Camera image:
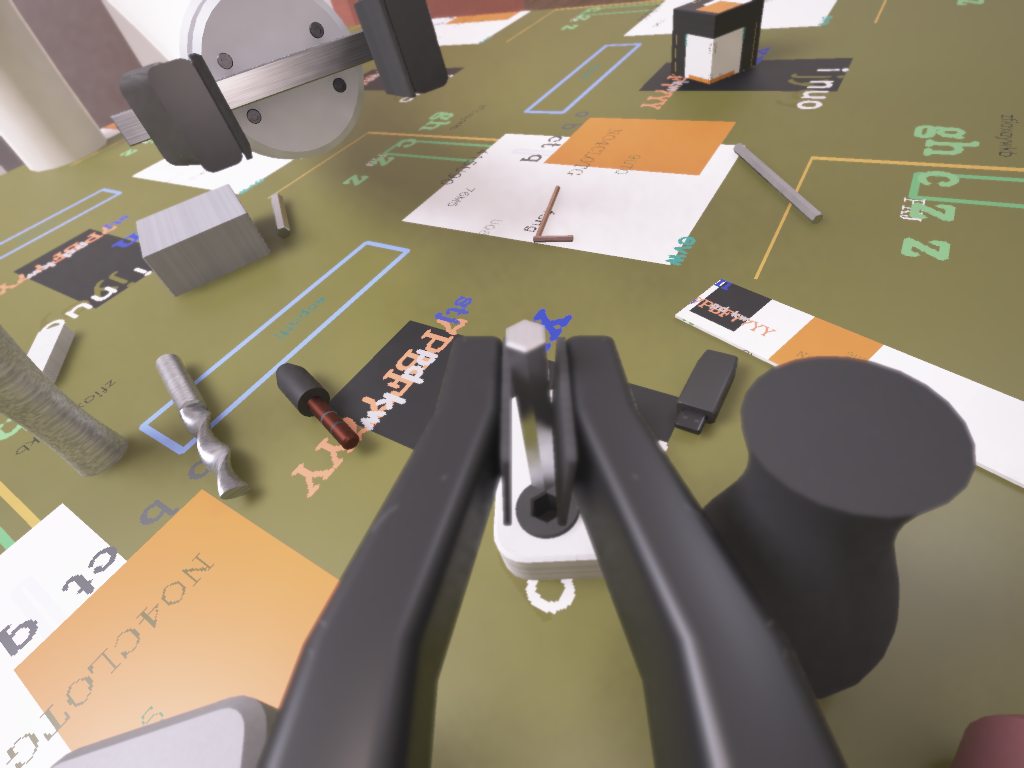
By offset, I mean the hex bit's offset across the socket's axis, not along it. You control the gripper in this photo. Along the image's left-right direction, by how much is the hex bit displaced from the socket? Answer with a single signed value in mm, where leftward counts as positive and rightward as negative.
-1.2 mm
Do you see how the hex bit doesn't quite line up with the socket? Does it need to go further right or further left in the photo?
It needs to go further left.
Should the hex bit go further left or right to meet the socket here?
left
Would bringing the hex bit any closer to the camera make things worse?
No
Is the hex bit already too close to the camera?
No
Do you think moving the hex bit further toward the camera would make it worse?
No
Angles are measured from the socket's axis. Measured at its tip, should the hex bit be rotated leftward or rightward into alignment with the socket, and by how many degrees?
Rightward, 3°
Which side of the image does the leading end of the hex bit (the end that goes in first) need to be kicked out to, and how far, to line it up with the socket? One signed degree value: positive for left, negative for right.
-3°
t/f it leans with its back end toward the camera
true
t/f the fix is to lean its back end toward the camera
false
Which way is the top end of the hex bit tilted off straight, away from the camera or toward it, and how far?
Toward the camera, 6 degrees
